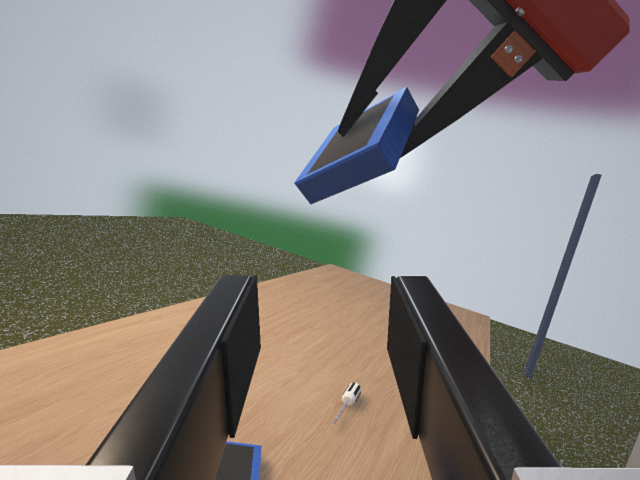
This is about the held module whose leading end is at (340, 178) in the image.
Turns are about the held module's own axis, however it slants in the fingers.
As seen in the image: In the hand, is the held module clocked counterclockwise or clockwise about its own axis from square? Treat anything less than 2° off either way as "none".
Clockwise
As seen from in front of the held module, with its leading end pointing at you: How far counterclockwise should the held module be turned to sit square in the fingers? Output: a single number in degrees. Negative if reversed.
19
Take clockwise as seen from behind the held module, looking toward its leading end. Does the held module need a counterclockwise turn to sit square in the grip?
No
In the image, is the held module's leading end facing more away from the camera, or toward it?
Toward
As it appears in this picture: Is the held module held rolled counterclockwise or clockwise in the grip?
Clockwise
